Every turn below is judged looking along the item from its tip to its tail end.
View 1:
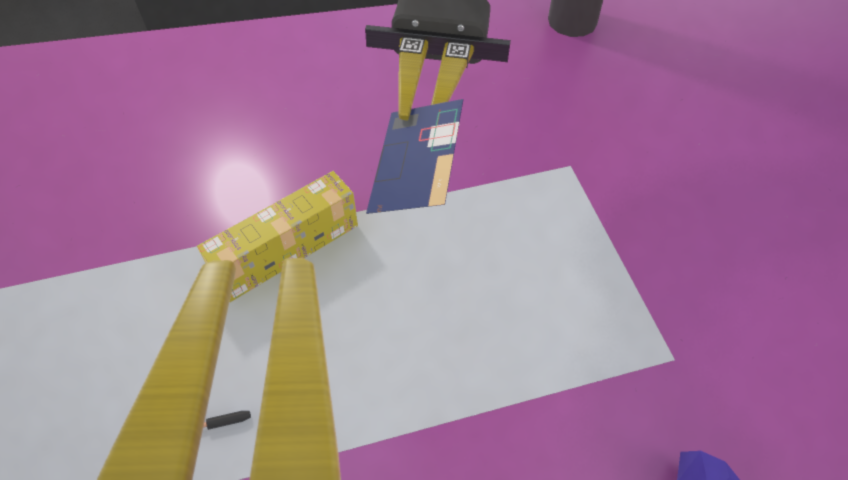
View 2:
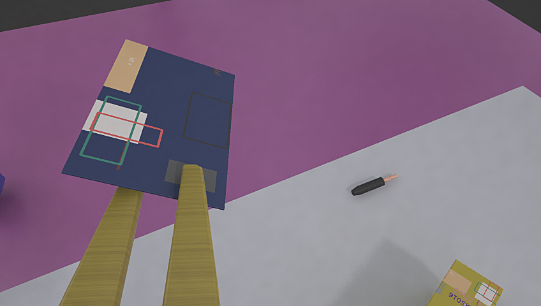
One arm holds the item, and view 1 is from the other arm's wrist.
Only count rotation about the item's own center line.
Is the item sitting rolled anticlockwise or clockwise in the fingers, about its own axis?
Anticlockwise
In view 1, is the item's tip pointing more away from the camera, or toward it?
Toward
